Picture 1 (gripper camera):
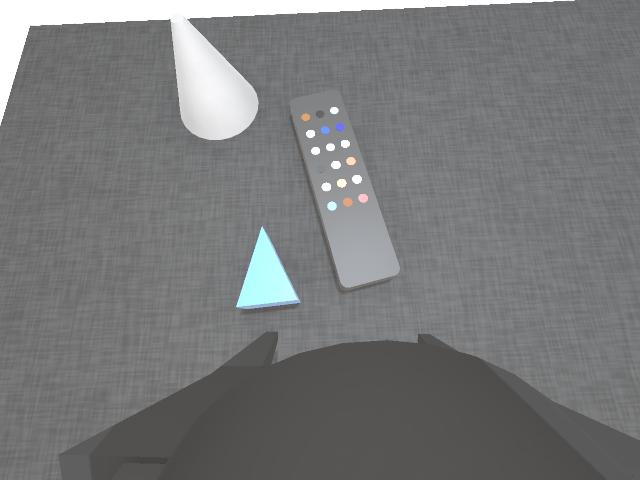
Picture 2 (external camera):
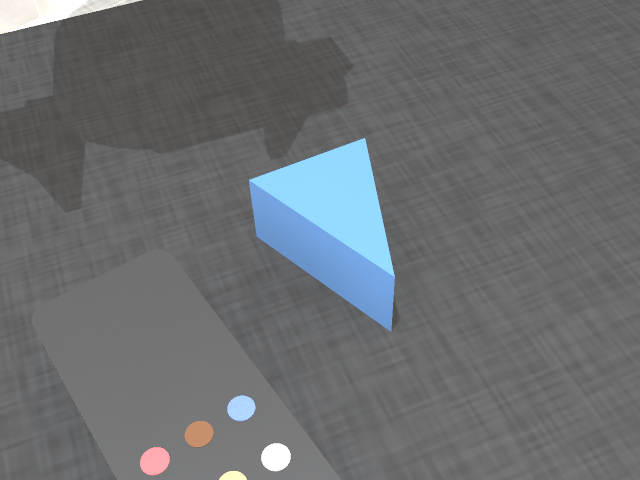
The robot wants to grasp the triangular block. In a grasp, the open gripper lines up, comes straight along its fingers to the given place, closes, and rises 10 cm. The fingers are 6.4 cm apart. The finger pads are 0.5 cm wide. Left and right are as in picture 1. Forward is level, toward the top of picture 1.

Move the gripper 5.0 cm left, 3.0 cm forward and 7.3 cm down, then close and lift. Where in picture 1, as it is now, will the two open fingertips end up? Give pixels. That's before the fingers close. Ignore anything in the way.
(226, 289) and (314, 290)

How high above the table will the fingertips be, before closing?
0.6 cm

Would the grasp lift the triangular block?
Yes
